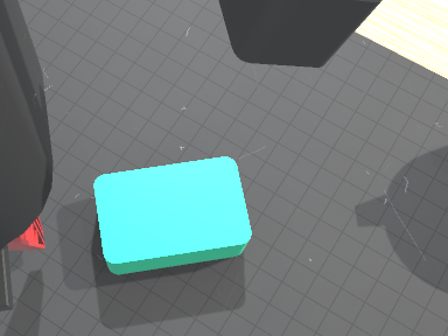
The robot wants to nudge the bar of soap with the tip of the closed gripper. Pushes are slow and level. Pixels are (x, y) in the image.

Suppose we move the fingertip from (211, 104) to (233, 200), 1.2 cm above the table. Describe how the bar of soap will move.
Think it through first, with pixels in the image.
In the image, it goes mostly down.
The center of mass is at (170, 216).
The push's line passes right of the center of mass.
Pushing down, right of the center of mass, turns it clockwise.
Answer: It slides, and turns clockwise by about 25° (seen from above).
